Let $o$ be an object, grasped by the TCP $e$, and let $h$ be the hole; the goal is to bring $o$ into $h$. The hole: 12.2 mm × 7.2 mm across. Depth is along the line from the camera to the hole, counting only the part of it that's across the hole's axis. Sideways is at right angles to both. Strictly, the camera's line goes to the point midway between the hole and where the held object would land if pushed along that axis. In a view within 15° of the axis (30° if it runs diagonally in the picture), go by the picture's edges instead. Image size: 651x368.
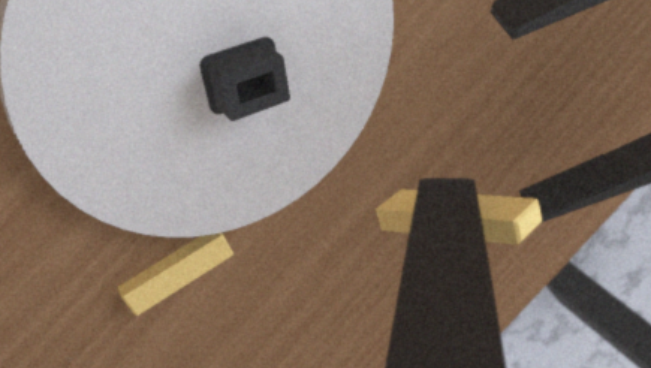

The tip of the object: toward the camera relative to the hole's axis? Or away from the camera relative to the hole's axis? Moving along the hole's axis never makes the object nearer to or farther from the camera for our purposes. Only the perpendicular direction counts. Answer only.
toward
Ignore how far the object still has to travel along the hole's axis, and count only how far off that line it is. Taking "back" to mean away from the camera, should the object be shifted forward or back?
back
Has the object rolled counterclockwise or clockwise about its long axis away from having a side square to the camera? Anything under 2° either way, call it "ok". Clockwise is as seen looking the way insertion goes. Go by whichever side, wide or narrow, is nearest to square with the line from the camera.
counterclockwise
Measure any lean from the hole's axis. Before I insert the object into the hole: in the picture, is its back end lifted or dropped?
Lifted
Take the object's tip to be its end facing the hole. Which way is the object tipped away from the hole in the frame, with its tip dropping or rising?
dropping
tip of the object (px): [389, 209]
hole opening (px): [256, 88]
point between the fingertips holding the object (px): [446, 208]
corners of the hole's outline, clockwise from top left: [236, 84], [272, 71], [276, 92], [240, 105]
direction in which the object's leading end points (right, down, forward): [-0.80, -0.10, 0.59]
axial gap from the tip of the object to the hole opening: 79.8 mm
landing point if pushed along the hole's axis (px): [246, 82]
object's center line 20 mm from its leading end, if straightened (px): [436, 251]
